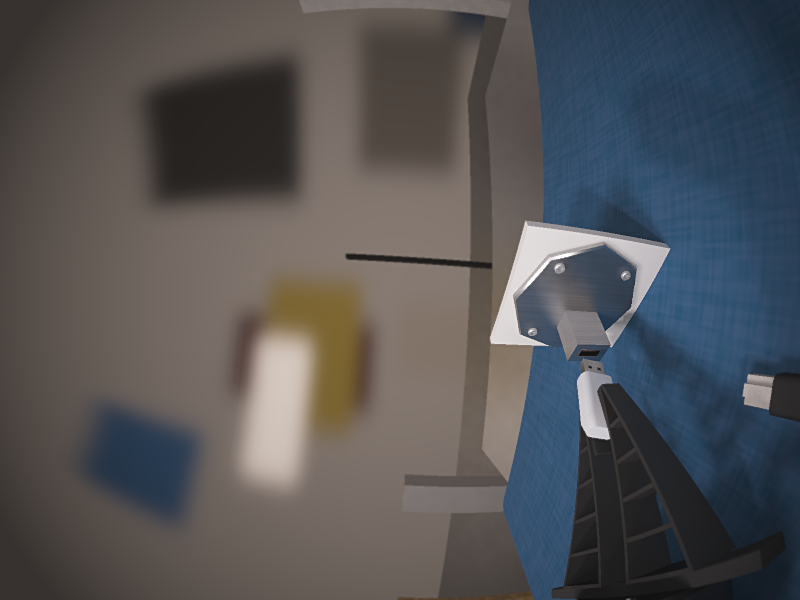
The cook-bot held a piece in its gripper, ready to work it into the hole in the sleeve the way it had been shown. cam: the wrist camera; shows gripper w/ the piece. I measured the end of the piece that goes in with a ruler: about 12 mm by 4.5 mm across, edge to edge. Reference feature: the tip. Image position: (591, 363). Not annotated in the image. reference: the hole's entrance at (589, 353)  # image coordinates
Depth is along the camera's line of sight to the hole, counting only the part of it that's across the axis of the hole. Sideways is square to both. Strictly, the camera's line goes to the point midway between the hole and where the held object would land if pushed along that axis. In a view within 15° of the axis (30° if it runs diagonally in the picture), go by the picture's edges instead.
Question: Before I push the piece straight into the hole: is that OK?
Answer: Not yet. Swing the piece's rear end 6 deg right and 15 deg farther from the camera, pivoting on its tip. Shift the piece 0.8 mm right and 0.7 mm farther from the camera. Then slide it straight in.
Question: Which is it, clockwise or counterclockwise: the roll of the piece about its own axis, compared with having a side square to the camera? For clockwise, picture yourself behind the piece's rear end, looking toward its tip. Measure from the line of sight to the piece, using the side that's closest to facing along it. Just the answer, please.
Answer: clockwise
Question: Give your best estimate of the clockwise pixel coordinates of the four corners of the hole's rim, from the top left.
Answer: (581, 350), (600, 350), (596, 356), (577, 355)
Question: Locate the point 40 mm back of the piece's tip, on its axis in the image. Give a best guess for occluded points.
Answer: (601, 425)
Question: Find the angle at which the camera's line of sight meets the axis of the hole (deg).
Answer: 58 deg
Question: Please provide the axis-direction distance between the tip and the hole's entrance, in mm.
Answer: 6.9 mm
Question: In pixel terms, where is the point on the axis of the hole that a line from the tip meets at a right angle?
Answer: (592, 363)
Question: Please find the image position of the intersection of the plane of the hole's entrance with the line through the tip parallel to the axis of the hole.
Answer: (587, 353)
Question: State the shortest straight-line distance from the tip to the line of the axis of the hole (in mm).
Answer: 1.0 mm
